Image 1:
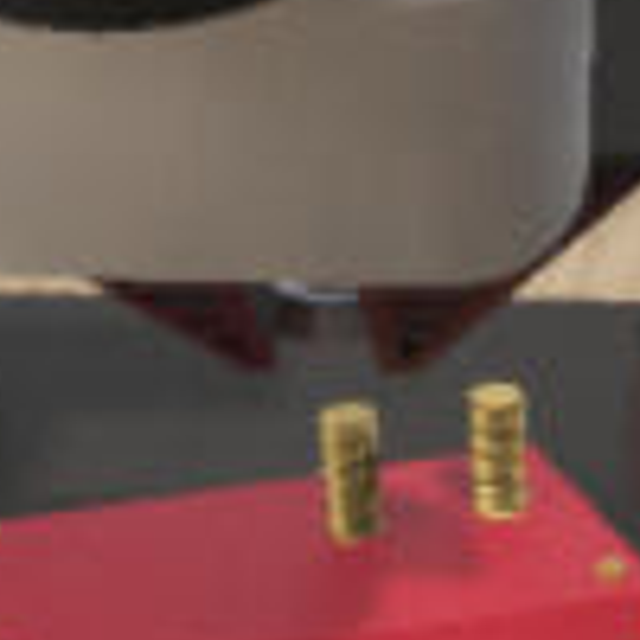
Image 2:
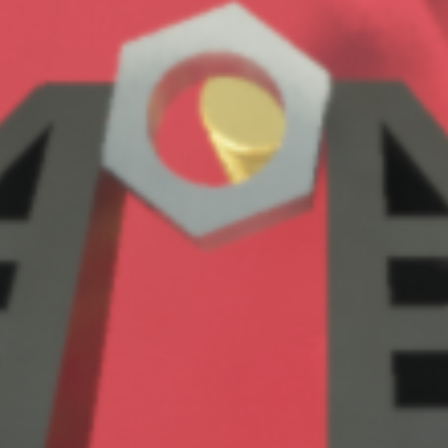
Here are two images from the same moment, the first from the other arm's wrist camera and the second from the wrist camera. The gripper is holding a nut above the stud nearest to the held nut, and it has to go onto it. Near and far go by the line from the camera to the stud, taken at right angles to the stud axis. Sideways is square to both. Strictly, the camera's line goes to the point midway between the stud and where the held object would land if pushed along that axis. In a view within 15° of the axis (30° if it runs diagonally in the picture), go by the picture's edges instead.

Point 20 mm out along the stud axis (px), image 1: (339, 277)
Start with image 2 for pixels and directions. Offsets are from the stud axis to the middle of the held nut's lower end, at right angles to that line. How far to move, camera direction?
6.4 mm away from the camera.
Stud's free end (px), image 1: (348, 413)
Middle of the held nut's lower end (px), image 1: (332, 331)
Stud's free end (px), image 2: (253, 100)
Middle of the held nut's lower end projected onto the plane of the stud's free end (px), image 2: (245, 192)
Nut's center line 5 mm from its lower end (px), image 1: (331, 296)
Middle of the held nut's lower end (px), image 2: (223, 141)
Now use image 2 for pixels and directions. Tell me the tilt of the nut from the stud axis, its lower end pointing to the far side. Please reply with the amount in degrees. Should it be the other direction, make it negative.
3.5
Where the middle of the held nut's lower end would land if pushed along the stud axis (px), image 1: (338, 431)
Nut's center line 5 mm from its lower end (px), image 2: (217, 124)
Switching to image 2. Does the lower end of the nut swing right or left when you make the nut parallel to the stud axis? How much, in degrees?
1.6° right
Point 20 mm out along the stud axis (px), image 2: (222, 11)
